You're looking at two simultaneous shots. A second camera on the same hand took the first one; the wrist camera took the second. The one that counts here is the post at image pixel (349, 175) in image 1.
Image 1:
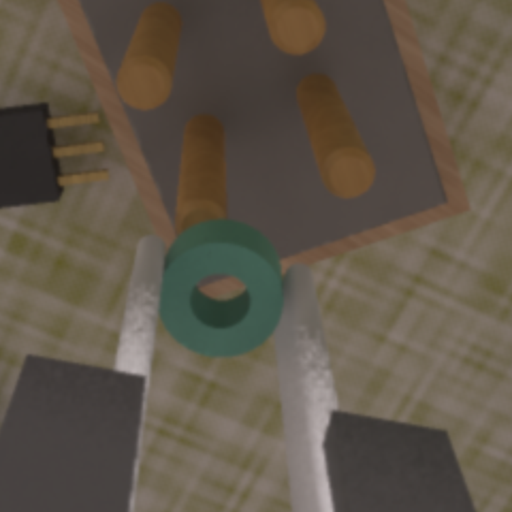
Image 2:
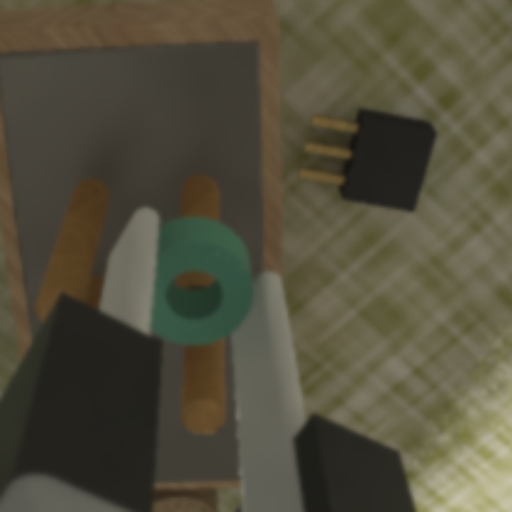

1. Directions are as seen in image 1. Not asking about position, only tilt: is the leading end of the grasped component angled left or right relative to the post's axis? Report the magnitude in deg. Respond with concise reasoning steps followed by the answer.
Leading end at [222, 273]
10 mm back along its center line: [220, 298]
If it were straight, that would be at [222, 298]
The difference has a component of 2.2 px left
At about 5.82 px/mm, that's 2.2 / 5.82 = 0.4 mm
Its rear end leans asin(0.4 / 10) = 2° that way, so its leading end points right
=> 2° right
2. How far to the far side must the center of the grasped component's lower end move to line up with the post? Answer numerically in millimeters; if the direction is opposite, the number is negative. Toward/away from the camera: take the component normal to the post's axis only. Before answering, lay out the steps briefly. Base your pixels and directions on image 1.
Image 1: leading end at [222, 273], post at [349, 175]
Image 2: leading end at [193, 266], post at [58, 312]
Let g be the gap along the axis, d the offset away from image 1's camera, and s the offset to the right in image 1
s ≈ -25.4 mm
In image 1 it looks 8.3 mm out along the axis: 0.35 g + 0.92 d + 0.19 s = 8.3
In image 2 it looks -15.3 mm out along the axis: 0.53 g - 0.84 d + 0.15 s = -15.3
Solving: g = 0.6 mm, d = 14.0 mm
=> -14.0
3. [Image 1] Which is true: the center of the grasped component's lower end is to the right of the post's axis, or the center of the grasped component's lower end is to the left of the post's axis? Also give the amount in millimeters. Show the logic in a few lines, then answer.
Leading end at [222, 273], post at [349, 175]
Gap along the axis ≈ 0.5 mm
Pushed straight on, it lands at [222, 272]
Its miss has a component of 142.4 px left
Scale that way ≈ 5.61 px/mm
Offset = 142.4 / 5.61 = 25.4 mm
=> 25.4 mm left
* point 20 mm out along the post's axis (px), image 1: [365, 216]
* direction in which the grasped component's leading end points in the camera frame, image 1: [0.03, -0.31, 0.95]
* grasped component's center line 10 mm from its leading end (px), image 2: [194, 292]
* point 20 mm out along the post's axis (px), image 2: [42, 367]
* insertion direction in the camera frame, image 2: [0.01, -0.36, 0.93]
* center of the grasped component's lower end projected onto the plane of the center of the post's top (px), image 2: [193, 265]
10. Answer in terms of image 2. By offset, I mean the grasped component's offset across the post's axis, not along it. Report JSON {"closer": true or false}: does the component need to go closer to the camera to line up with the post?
{"closer": false}
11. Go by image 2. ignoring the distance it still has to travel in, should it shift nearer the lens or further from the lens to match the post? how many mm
further from the lens, 15.5 mm
